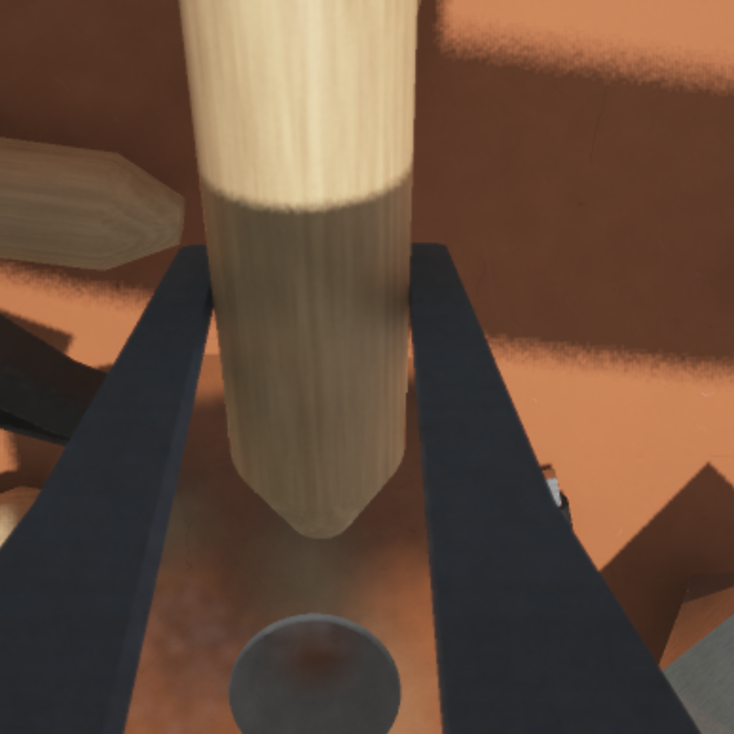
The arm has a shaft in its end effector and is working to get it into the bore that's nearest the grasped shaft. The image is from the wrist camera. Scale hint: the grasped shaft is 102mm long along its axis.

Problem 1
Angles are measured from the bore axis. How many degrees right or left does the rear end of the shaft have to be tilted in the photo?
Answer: 3° right.
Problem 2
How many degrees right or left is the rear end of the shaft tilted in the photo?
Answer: 3° left.
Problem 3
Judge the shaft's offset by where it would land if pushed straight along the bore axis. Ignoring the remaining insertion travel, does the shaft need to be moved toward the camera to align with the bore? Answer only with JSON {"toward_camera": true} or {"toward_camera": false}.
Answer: {"toward_camera": true}
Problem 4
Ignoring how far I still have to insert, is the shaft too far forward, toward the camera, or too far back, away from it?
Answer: It's too far back.
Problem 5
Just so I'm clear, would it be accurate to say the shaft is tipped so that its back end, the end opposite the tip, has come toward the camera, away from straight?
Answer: Yes
